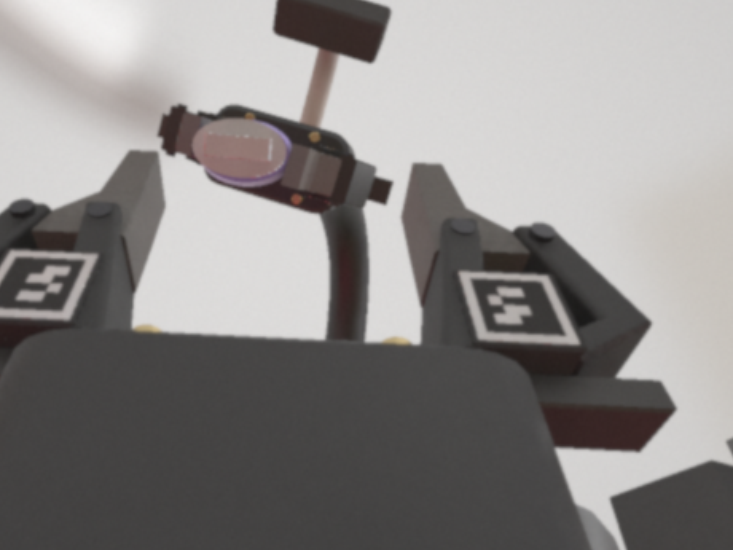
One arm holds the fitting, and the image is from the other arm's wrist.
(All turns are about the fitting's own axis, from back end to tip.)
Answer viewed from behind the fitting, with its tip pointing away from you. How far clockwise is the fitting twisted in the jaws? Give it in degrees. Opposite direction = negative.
12
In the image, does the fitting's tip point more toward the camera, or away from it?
toward
